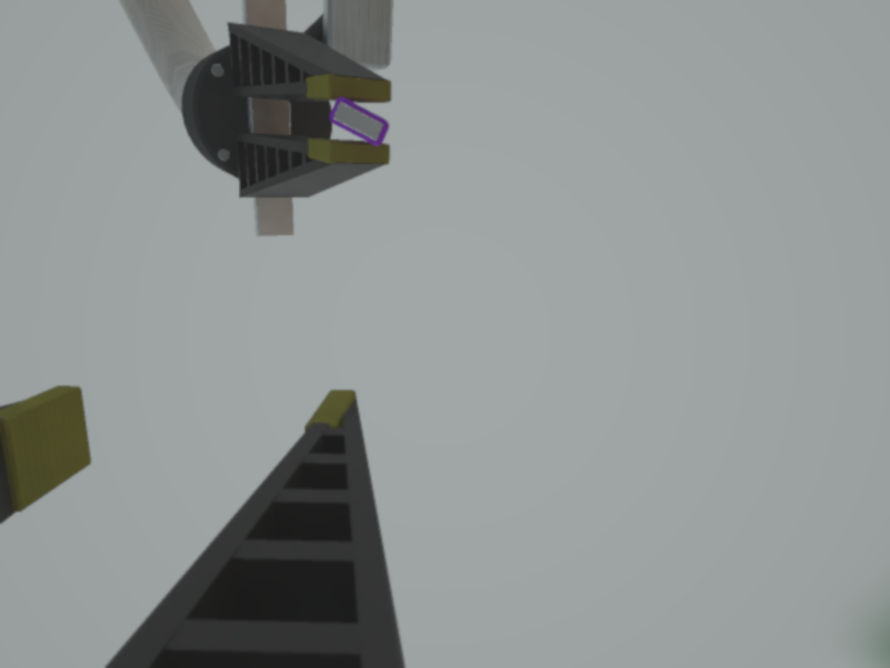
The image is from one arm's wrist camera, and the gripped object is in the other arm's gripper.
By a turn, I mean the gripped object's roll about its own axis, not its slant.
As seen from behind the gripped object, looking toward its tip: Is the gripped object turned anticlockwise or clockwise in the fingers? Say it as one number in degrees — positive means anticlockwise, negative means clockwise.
23

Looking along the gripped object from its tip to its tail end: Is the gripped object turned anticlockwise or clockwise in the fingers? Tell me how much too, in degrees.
Clockwise, 23°
